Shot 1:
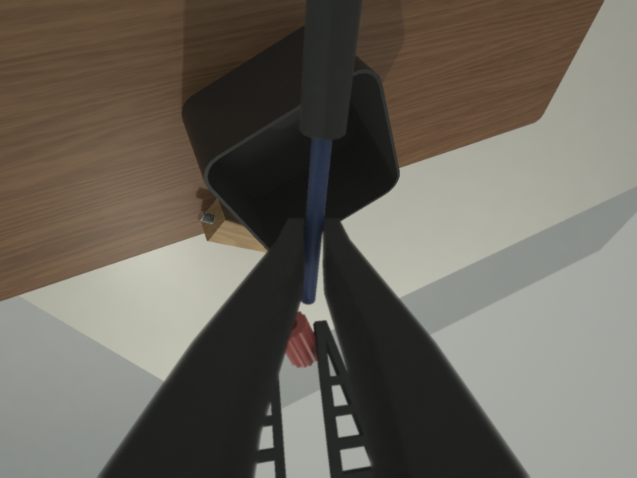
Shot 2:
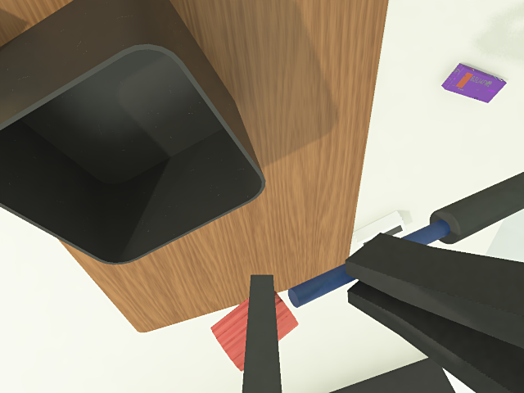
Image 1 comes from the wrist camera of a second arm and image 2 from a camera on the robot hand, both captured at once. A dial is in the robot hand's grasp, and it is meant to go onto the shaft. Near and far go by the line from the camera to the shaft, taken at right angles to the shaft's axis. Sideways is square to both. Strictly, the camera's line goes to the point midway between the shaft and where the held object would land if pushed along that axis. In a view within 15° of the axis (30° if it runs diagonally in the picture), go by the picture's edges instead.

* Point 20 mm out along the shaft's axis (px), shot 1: [304, 332]

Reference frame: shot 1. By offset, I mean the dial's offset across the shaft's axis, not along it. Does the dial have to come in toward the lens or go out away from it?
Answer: out
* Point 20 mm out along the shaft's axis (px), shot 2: [235, 325]
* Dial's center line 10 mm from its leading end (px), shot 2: [254, 326]

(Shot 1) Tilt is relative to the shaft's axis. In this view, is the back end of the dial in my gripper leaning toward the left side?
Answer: No
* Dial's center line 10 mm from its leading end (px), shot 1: [297, 339]
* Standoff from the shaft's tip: 8 mm
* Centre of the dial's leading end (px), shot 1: [289, 324]
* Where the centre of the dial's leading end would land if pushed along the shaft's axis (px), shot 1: [290, 310]
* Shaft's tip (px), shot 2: [293, 298]
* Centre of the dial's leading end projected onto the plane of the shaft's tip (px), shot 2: [305, 292]
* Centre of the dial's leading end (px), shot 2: [282, 303]
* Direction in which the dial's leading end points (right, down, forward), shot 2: [0.79, -0.58, 0.19]
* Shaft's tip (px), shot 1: [307, 299]

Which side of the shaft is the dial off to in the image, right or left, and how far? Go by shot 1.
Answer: Left, 6 mm

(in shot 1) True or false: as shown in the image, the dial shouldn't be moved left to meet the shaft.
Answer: True
